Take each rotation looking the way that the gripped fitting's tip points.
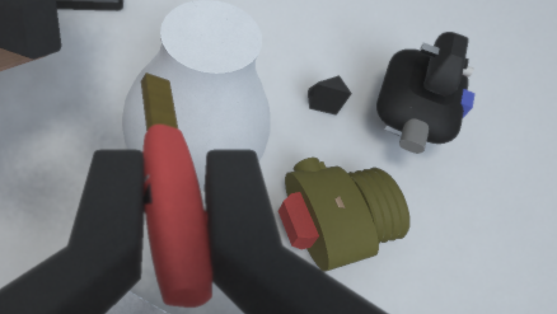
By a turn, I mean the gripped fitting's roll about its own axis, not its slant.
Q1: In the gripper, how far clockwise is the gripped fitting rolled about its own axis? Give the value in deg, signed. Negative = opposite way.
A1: 29
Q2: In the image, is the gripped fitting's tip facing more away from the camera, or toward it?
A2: Away
